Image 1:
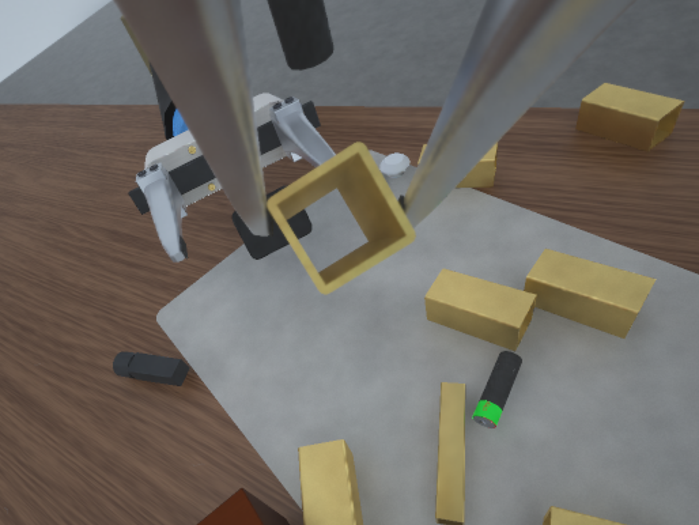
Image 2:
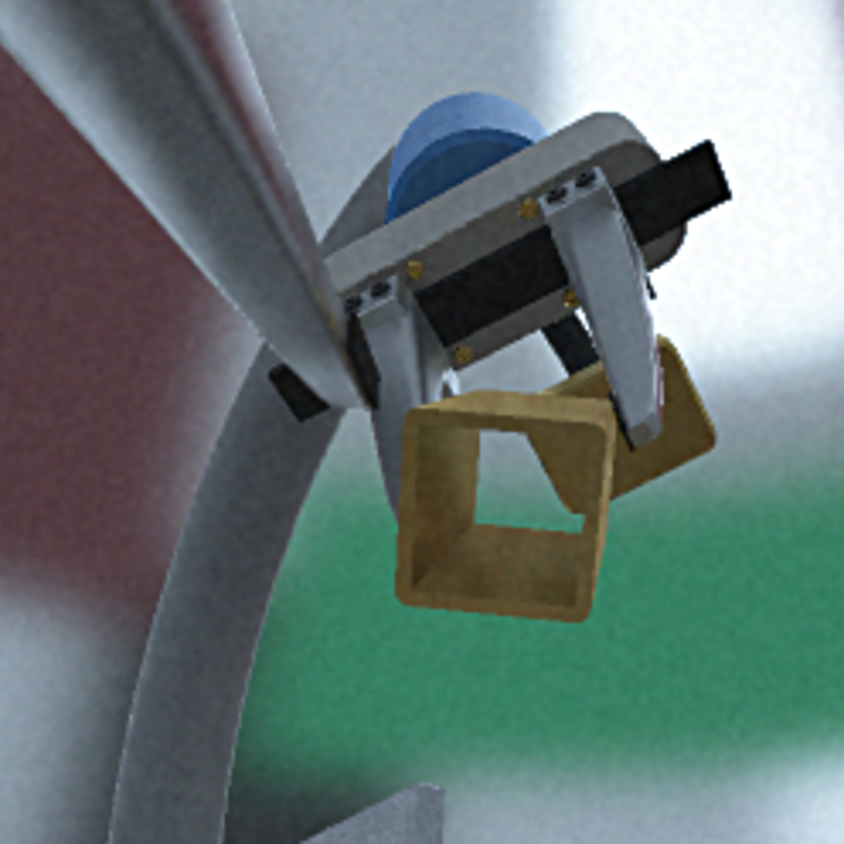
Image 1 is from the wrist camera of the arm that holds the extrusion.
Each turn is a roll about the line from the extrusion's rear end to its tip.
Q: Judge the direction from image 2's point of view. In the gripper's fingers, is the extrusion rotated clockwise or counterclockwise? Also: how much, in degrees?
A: clockwise, 31 degrees

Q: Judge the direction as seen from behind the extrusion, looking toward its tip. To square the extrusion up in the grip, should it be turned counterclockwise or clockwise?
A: clockwise

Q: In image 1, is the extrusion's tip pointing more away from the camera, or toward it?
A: away

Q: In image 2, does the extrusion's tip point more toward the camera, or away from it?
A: toward
